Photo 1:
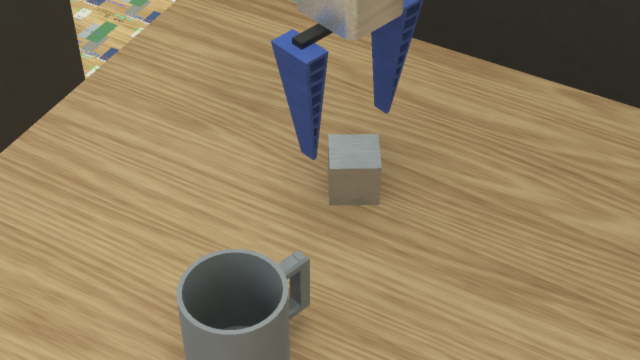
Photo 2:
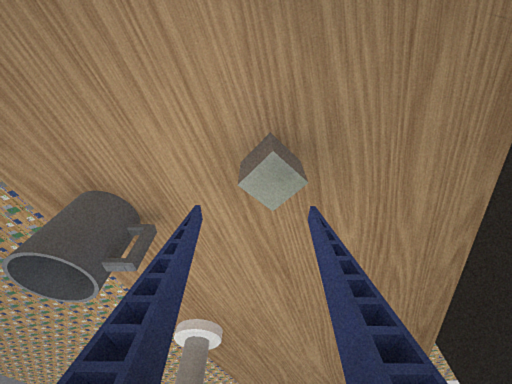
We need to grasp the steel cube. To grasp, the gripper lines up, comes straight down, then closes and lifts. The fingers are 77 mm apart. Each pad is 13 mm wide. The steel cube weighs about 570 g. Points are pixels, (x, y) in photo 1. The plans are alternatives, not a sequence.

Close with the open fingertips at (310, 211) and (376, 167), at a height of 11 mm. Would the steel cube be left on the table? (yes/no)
yes

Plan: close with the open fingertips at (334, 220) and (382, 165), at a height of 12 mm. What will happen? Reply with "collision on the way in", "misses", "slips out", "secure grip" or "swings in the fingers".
collision on the way in

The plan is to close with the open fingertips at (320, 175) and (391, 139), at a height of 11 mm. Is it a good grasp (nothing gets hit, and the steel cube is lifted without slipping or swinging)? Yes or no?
No

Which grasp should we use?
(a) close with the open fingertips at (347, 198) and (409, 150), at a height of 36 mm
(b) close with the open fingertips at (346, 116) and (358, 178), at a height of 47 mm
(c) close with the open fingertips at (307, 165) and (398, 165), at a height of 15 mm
(c)

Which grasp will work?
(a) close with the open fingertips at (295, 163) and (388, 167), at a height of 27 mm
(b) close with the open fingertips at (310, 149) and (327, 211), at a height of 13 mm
(a)

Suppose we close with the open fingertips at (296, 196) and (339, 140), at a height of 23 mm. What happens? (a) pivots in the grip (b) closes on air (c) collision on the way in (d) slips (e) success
d
